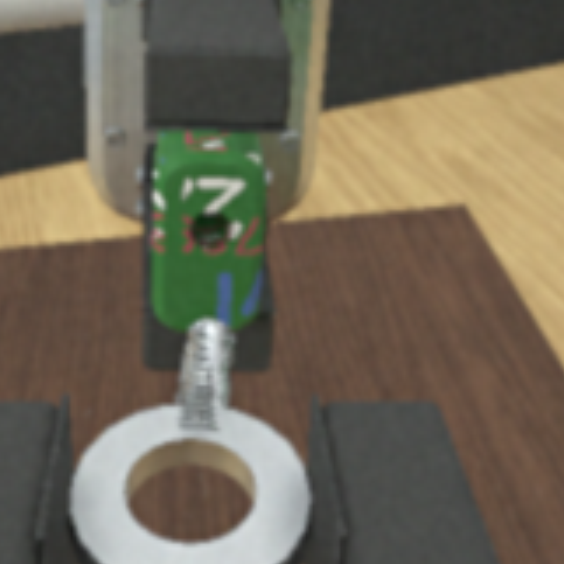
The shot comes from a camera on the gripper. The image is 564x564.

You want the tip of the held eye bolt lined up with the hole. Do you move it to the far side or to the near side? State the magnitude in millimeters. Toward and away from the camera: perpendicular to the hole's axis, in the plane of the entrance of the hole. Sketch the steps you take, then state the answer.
Leading end at (210, 338), hole at (211, 230)
Gap along the axis ≈ 17.6 mm
Pushed straight in, it lands at (208, 263)
Its miss has a component of 32.6 px to the far side
Scale that way ≈ 6.08 px/mm
Offset = 32.6 / 6.08 = 5.4 mm
Answer: 5.4 mm to the near side
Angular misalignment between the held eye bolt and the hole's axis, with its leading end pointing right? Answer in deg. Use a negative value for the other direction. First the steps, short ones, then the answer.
Leading end at (210, 338)
30 mm back along its center line: (185, 538)
If it were straight, that would be at (217, 534)
The difference has a component of 32.1 px left
At about 10.62 px/mm, that's 32.1 / 10.62 = 3.0 mm
Its tail end leans asin(3.0 / 30) = 6° that way, so its leading end points right
Answer: 6
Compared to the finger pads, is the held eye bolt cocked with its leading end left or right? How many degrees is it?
6 degrees right
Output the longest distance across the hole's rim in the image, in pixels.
44
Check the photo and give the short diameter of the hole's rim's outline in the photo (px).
39
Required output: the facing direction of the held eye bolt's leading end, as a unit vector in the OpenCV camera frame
[0.10, -0.39, 0.92]
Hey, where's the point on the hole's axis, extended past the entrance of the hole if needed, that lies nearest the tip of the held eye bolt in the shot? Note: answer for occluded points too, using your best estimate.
(214, 301)
